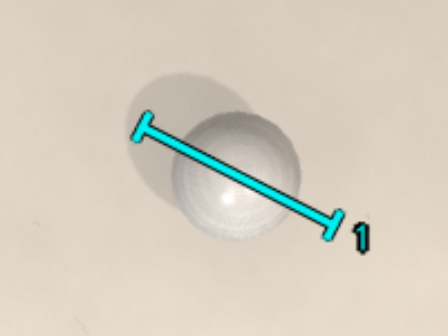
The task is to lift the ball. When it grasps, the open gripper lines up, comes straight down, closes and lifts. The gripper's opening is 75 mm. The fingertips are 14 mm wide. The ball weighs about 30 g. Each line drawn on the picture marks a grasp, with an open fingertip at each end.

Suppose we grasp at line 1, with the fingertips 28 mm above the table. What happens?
It's held firmly, and lifts cleanly.
